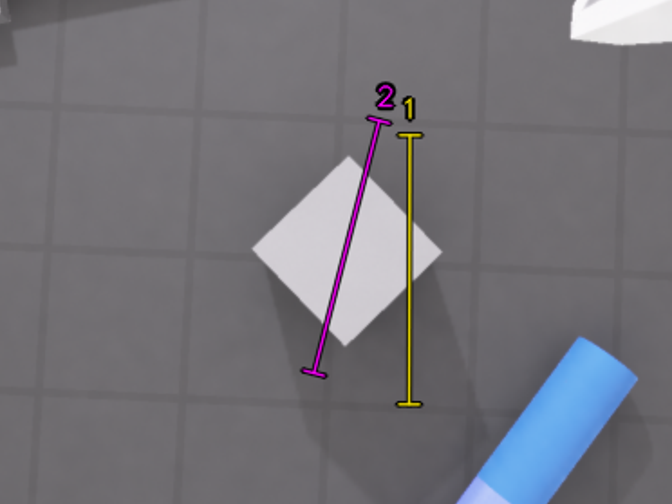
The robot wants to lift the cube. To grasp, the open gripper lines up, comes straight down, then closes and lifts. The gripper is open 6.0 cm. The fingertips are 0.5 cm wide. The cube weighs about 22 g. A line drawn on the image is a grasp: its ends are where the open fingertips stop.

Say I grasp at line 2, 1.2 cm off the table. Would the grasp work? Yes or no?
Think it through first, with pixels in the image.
Open fingertips: [313, 373] and [379, 120]
Way in: clear.
The fingers overlap it by 1.6 cm from their tips.
Width at the pads: 3.7 cm
Once gripped, the pads press on it about 15° from head-on.
Weight: about 22 g
Center of mass: [346, 252], 0.0 cm horizontally from the middle of where it's gripped
The pads can hold that.
Answer: Yes
